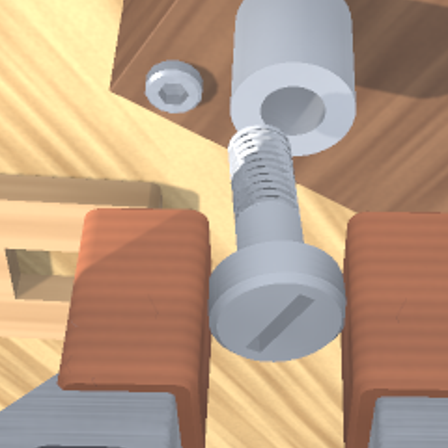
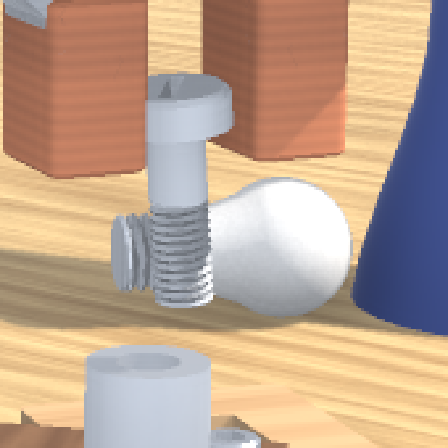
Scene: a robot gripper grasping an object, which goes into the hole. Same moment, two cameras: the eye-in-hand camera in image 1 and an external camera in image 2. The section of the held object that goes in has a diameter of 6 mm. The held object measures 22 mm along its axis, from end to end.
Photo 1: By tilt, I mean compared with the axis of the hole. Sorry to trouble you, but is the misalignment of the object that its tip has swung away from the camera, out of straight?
Yes
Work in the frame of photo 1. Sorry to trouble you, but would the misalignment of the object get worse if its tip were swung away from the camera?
Yes
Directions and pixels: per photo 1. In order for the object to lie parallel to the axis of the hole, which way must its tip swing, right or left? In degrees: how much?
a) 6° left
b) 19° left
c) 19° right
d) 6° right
d
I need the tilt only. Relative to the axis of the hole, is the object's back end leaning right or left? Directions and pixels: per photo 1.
Right
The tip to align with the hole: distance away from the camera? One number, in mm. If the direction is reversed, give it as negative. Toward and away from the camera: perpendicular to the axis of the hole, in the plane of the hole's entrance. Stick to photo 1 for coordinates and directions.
1
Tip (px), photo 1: (259, 146)
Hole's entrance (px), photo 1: (292, 111)
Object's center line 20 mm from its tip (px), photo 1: (277, 309)
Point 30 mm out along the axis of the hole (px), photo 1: (291, 362)
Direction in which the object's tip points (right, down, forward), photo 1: [-0.07, -0.77, 0.64]
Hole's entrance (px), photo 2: (148, 361)
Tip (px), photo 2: (184, 298)
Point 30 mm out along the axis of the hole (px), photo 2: (151, 62)
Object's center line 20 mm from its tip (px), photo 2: (172, 103)
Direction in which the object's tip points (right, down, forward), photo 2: [0.08, 0.97, 0.24]
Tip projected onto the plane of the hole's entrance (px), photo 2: (183, 361)
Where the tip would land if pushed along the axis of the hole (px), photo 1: (260, 100)
